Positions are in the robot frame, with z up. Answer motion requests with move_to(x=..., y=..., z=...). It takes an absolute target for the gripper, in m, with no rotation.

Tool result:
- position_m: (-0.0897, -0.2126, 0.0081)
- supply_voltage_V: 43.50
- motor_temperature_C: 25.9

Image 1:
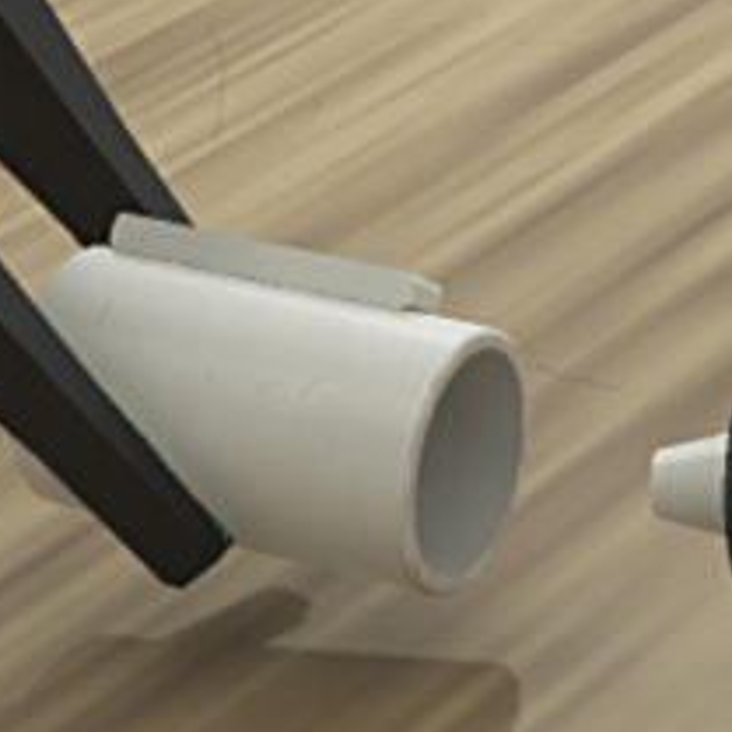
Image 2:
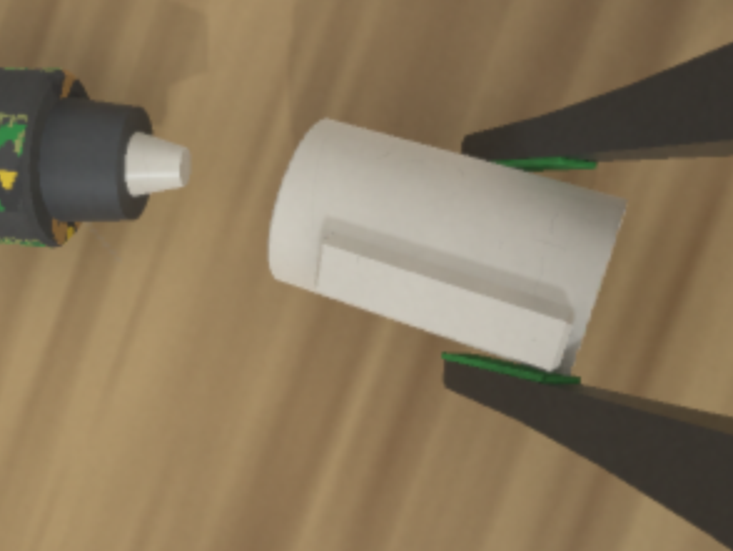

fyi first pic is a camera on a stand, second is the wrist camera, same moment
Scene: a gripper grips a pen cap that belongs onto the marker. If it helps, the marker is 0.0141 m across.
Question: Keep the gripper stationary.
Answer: move_to(x=-0.0897, y=-0.2126, z=0.0081)

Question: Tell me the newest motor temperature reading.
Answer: 25.9 C
